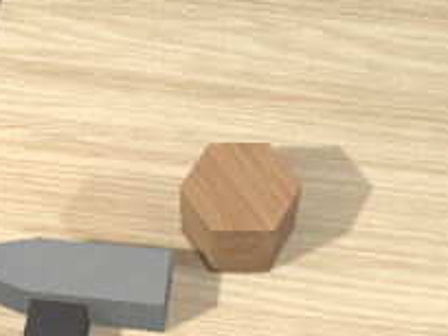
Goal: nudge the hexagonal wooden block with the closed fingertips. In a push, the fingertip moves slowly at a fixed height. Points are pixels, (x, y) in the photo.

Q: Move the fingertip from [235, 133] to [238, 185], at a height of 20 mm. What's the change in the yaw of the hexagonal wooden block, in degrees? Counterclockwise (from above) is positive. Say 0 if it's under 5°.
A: 0
